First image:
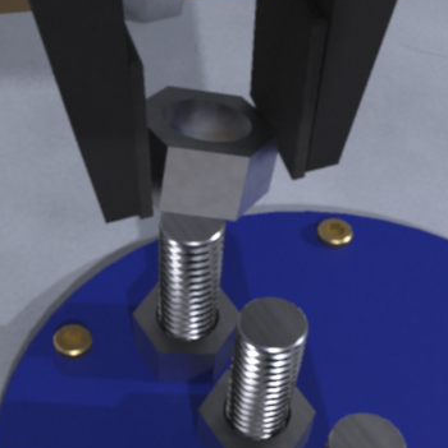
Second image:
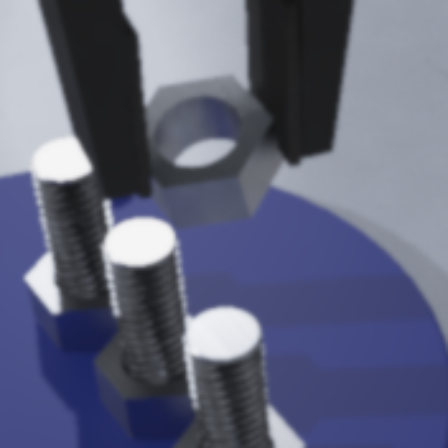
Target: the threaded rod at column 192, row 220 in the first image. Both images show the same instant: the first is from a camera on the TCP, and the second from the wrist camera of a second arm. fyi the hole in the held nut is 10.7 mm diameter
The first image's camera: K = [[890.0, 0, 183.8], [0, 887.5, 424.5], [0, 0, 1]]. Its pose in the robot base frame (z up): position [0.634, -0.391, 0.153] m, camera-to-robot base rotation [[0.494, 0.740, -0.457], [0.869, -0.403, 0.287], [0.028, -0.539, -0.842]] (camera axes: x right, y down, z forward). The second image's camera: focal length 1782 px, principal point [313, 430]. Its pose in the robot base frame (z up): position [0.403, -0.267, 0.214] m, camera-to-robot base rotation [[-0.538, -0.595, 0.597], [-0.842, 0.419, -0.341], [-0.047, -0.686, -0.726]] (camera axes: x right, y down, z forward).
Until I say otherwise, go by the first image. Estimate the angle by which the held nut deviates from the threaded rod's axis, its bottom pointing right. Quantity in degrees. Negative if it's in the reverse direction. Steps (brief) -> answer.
Bottom at [195, 184]
10 mm back along its center line: [209, 107]
If it were straight, that would be at [199, 117]
The difference has a component of 9.7 px right
At about 8.6 px/mm, that's 9.7 / 8.6 = 1.1 mm
Its back end leans asin(1.1 / 10) = 6° that way, so its bottom points left
Answer: -6
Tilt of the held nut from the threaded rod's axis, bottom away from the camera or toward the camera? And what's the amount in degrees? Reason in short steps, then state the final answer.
If it were straight, the held nut would be seen about 48° from end-on
It's seen about 61° from end-on
Its back end leans 61 - 48 = 13° away from the camera, so its bottom points toward the camera
Answer: toward, 13°
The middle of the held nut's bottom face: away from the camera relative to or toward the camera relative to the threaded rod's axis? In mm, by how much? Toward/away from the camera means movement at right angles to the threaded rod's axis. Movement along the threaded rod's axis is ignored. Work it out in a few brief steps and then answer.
The first image: bottom at [195, 184], threaded rod at [192, 220]
The second image: bottom at [211, 173], threaded rod at [223, 333]
Let g be the gap along the axis, d the offset away from the first image's camera, and s the offset to the right in the first image
s ≈ 0.2 mm
In the first image it looks 4.4 mm out along the axis: 0.72 g + 0.7 d = 4.4
In the second image it looks 19.9 mm out along the axis: 0.73 g - 0.68 d + 0.07 s = 19.9
Solving: g = 16.9 mm, d = -11.1 mm
Answer: toward, 11.1 mm
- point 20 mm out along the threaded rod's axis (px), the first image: [197, 106]
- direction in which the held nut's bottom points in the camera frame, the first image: [-0.15, 0.71, 0.69]
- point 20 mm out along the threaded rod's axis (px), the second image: [208, 211]
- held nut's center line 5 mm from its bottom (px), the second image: [203, 148]
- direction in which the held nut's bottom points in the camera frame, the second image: [0.16, 0.49, 0.86]
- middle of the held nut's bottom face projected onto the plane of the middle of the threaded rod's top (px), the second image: [223, 275]
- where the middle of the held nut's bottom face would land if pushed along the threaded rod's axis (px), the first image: [190, 276]
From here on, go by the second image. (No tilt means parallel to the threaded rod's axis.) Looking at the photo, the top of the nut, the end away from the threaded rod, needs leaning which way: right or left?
right
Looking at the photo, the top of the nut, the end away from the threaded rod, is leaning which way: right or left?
left
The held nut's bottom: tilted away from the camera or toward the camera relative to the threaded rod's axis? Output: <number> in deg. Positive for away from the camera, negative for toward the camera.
13
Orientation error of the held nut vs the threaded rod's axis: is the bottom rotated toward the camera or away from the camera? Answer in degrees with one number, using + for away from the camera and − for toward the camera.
13
